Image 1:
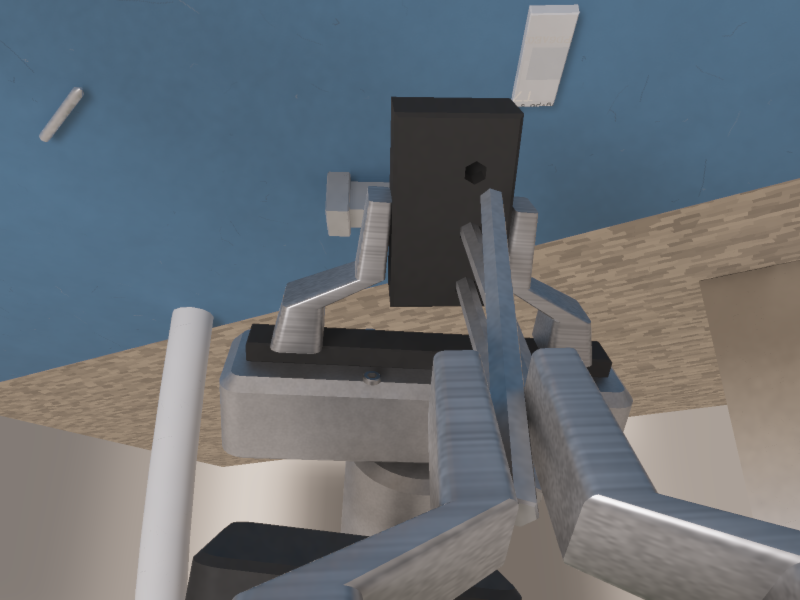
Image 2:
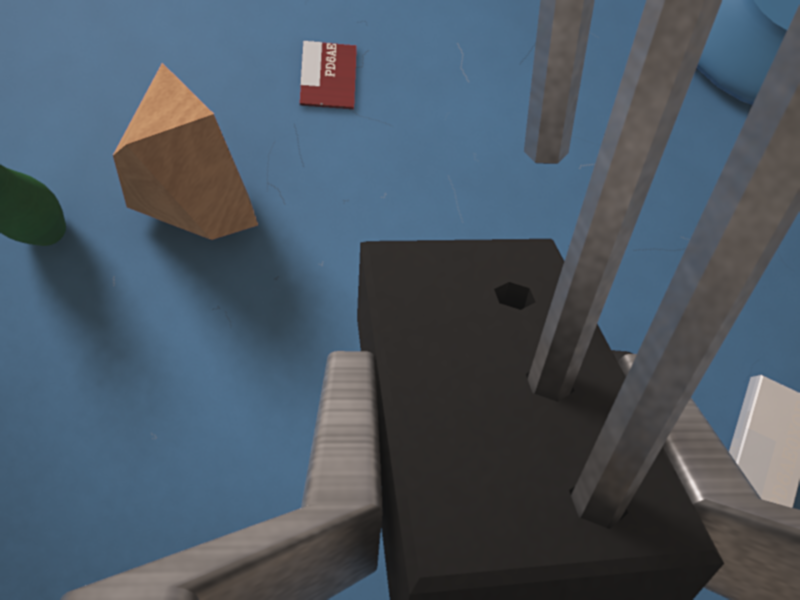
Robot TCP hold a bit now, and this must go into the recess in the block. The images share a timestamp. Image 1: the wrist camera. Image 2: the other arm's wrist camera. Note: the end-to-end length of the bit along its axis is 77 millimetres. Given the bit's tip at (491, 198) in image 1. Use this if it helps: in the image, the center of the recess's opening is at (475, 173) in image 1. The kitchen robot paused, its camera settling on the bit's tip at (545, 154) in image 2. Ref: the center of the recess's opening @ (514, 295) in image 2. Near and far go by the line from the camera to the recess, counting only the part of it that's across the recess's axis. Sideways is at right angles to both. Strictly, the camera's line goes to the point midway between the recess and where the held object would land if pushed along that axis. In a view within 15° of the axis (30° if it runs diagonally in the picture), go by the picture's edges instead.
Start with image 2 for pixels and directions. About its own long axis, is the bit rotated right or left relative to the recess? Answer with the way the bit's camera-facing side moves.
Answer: right
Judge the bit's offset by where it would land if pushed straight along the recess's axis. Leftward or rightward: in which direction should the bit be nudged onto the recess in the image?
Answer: Rightward
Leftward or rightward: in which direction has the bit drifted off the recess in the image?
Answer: Leftward
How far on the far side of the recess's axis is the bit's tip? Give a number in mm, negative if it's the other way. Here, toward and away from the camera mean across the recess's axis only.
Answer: 1
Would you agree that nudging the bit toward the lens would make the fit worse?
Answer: No
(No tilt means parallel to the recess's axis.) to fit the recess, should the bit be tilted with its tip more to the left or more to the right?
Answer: left
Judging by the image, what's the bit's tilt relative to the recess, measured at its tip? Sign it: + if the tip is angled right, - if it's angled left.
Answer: 5°
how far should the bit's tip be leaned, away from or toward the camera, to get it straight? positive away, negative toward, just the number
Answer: -8°
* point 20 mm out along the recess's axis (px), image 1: (491, 205)
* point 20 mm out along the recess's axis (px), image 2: (549, 160)
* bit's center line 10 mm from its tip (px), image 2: (557, 71)
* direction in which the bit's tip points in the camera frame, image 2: [0.05, 0.68, 0.73]
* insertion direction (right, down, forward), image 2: [-0.08, 0.75, 0.65]
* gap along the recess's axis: 20 mm
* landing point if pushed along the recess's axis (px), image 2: (511, 288)
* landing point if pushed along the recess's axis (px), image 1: (475, 167)
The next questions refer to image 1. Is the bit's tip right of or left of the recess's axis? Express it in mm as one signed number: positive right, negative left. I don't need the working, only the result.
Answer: 1
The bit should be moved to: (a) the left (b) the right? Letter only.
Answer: a
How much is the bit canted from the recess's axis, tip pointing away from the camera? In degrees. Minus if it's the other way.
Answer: 0
